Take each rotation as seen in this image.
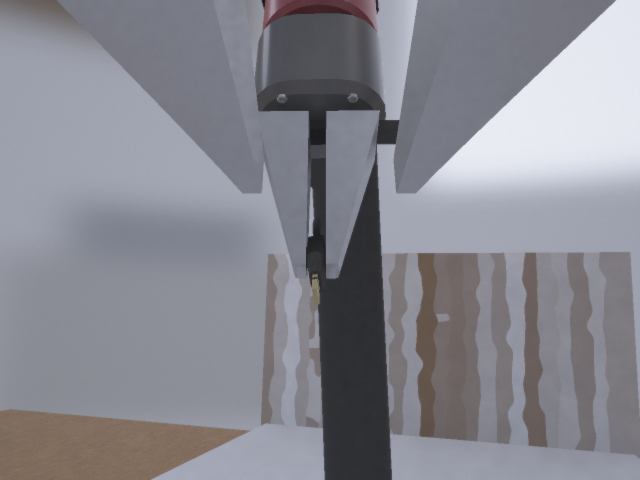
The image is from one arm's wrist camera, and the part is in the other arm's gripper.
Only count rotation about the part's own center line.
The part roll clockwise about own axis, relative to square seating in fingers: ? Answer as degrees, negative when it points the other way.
-7

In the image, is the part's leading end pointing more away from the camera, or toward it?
toward
